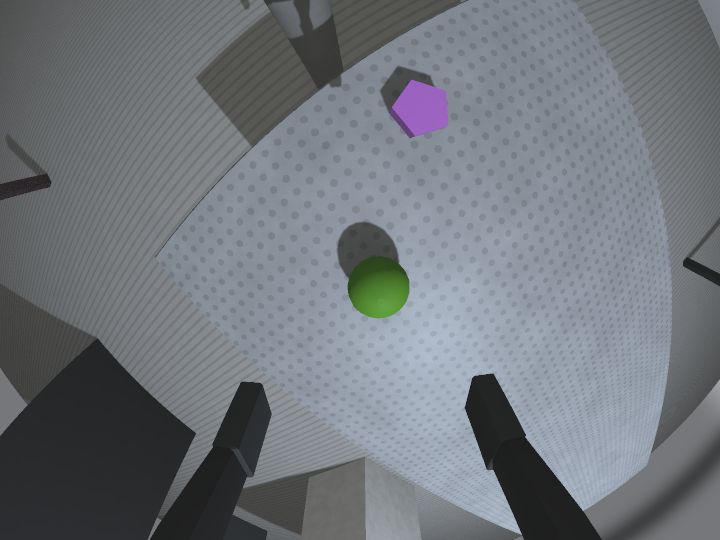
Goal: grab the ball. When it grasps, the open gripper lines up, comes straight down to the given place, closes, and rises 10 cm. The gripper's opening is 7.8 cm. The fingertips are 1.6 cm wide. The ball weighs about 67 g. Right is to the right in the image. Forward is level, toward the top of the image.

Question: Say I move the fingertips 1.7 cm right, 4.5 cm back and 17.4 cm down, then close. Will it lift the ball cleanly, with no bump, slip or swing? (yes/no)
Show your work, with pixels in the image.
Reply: Open fingertips: [340, 302] and [420, 299]
Their height above the table: 3.5 cm
Way in: clear.
The fingers overlap it by 2.4 cm from their tips.
Width at the pads: 5.6 cm
Once gripped, the pads press on it about 15° from head-on.
Weight: about 67 g
Center of mass: [378, 287], 1.2 cm horizontally from the middle of where it's gripped
The pads can hold that.
Answer: yes

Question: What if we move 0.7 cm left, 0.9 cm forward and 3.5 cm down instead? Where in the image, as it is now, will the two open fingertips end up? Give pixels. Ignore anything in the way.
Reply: [268, 331] and [434, 327]

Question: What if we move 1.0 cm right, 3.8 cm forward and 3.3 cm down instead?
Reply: [298, 278] and [480, 272]

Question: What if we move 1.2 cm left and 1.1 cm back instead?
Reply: [246, 414] and [434, 414]

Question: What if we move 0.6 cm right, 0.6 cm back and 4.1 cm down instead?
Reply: [301, 350] and [453, 344]

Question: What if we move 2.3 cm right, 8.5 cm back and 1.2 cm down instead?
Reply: [337, 480] and [465, 470]

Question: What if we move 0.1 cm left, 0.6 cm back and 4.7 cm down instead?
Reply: [289, 343] and [437, 338]

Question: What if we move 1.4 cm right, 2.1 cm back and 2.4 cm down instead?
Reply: [315, 395] and [471, 387]

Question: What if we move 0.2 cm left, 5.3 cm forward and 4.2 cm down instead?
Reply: [273, 237] and [452, 231]
